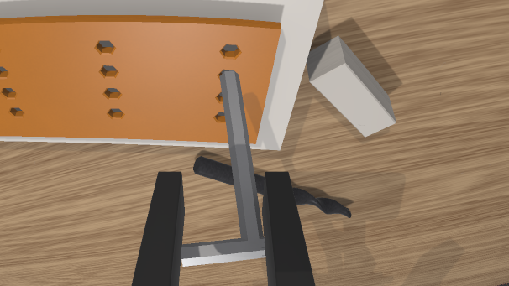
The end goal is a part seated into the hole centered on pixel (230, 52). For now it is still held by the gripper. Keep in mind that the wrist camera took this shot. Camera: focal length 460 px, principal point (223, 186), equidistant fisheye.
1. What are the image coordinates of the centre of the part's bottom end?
(229, 74)
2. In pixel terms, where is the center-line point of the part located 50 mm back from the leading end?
(252, 239)
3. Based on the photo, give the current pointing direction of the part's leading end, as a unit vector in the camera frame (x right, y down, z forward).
[-0.11, -0.93, 0.34]
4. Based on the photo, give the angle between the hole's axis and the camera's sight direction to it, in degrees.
42°
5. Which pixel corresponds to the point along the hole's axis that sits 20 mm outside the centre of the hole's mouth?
(231, 96)
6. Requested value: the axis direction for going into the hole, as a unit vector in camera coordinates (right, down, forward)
[0.00, -0.85, 0.52]
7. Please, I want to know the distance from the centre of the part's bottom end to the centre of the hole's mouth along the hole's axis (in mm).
16 mm
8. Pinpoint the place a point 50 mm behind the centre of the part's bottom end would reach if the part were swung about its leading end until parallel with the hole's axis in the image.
(230, 227)
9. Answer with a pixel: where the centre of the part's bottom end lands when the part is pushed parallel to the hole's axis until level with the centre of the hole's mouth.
(228, 40)
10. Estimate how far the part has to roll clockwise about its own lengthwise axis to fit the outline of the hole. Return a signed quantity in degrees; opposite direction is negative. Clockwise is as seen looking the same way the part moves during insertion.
4
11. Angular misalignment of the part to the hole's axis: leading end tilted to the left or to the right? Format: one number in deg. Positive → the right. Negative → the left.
-6
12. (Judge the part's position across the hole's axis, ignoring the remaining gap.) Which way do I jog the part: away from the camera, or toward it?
away
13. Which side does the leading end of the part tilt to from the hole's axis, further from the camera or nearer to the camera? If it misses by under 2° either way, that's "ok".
nearer
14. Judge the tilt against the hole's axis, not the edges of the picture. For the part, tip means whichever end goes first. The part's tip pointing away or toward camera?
toward
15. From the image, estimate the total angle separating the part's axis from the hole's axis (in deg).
13°
